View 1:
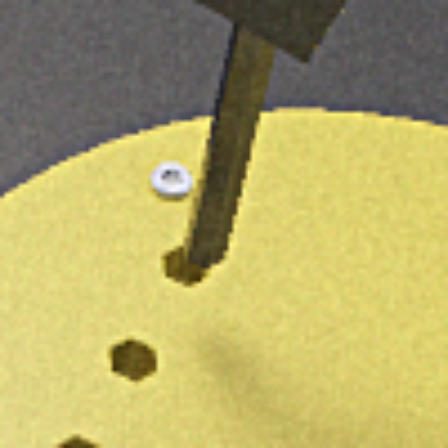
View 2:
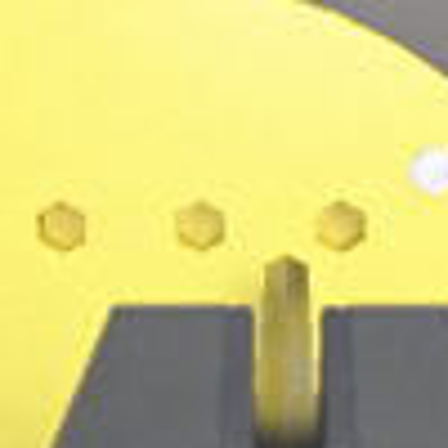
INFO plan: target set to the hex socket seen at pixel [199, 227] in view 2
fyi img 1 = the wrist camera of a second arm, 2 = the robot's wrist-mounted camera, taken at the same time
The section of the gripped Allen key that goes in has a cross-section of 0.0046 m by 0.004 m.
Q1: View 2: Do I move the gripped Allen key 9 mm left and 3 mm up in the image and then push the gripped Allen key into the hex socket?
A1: Yes. It's already straight, so go ahead.
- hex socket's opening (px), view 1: (133, 359)
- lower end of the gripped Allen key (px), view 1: (204, 253)
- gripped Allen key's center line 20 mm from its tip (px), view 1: (232, 131)
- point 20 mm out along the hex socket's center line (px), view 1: (158, 244)
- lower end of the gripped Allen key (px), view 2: (286, 276)
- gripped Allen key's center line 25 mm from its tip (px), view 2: (286, 341)
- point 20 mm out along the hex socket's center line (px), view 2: (188, 267)
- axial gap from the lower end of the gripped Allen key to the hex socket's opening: 10 mm
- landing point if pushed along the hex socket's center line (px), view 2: (286, 255)
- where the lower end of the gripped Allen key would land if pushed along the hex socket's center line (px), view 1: (190, 311)
